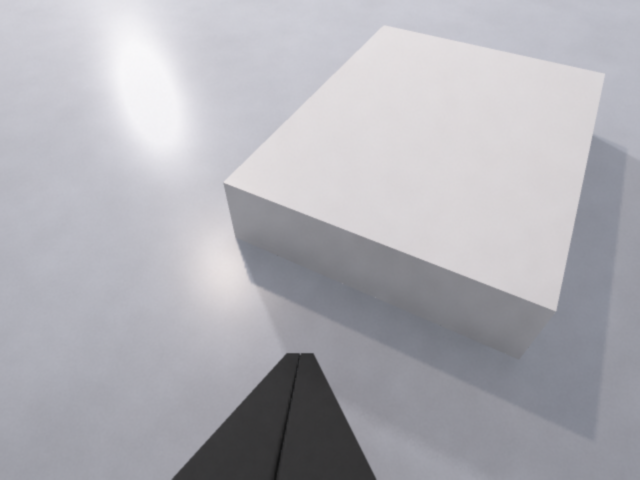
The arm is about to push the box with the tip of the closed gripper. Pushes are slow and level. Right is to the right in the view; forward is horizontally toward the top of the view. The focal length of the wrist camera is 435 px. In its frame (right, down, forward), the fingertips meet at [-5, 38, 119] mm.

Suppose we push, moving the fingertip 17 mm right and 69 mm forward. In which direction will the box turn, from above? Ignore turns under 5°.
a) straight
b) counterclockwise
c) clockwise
c
